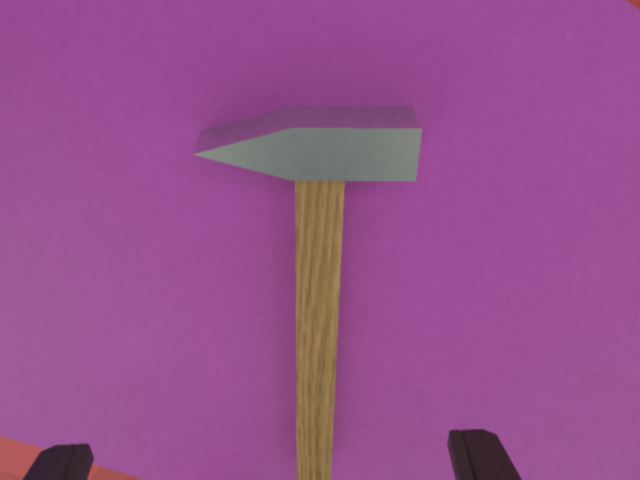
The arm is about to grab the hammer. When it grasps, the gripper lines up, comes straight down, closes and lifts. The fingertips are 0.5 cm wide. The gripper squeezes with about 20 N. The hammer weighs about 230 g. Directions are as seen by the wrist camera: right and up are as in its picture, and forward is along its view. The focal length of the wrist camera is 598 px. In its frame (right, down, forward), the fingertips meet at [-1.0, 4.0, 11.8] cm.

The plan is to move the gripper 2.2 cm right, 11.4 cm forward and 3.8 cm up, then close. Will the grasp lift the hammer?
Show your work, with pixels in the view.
Open fingertips: [260, 247] and [440, 241]
Their height above the table: 1.9 cm
Way in: clear.
Between the pads: nothing. They close 0.4 cm short of it.
Answer: No

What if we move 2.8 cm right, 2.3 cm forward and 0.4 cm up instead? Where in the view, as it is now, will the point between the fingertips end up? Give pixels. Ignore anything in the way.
[398, 392]

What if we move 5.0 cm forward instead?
[285, 382]

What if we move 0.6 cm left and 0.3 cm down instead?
[242, 457]
